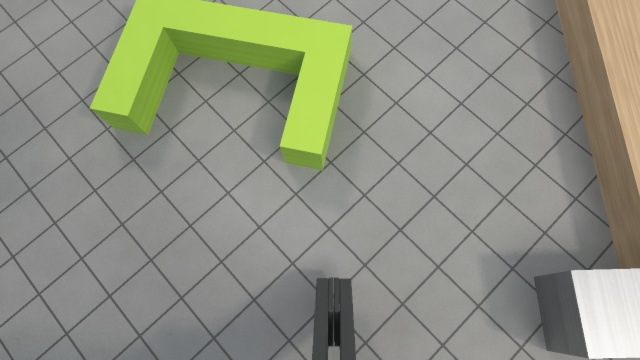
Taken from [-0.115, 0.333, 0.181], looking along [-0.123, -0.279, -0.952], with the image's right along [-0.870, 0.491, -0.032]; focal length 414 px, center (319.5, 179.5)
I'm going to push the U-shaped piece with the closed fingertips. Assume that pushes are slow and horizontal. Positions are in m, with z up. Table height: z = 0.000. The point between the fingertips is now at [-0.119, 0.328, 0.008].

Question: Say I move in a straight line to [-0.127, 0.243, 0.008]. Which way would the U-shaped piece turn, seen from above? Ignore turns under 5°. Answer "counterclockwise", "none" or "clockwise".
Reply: none

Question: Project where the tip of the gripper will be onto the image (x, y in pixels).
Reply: [258, 120]

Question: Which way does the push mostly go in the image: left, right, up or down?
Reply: up

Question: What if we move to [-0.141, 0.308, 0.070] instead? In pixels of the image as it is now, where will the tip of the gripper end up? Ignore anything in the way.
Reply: [368, 181]
